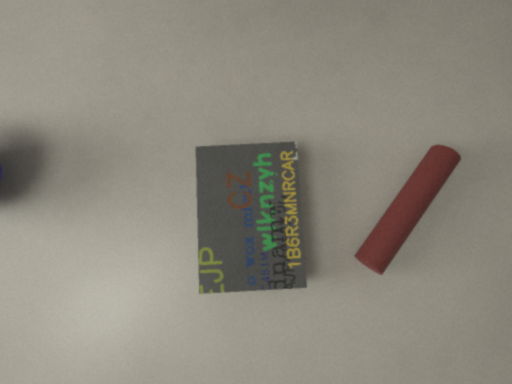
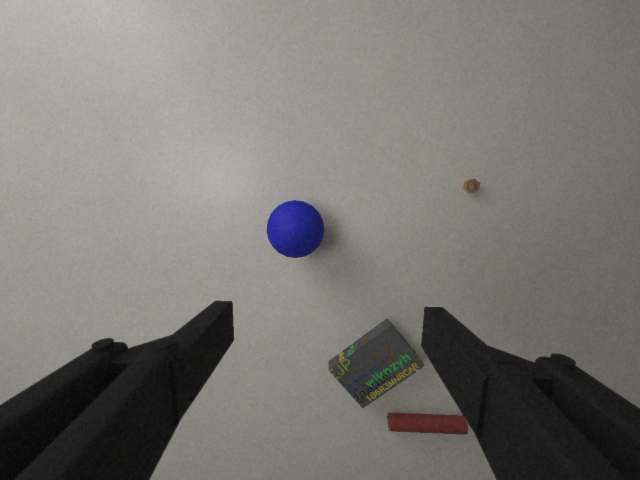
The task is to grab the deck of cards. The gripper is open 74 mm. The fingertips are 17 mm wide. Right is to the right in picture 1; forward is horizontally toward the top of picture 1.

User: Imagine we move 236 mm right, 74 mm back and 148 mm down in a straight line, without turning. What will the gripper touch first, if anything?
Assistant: Nothing
